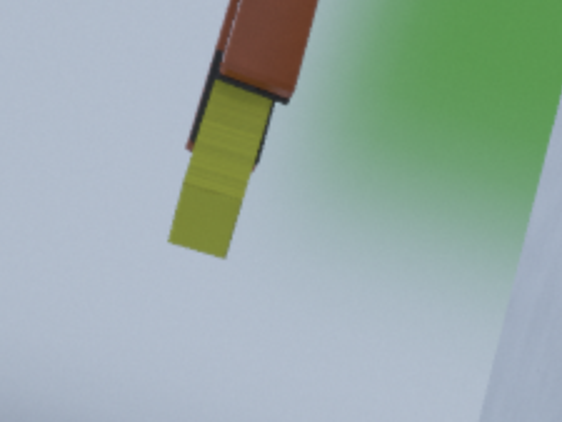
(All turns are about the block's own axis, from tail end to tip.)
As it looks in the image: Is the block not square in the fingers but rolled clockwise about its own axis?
no

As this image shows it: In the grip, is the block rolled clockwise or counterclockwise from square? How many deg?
counterclockwise, 6.2°

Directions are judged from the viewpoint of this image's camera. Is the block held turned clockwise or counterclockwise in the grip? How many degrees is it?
counterclockwise, 6.2°
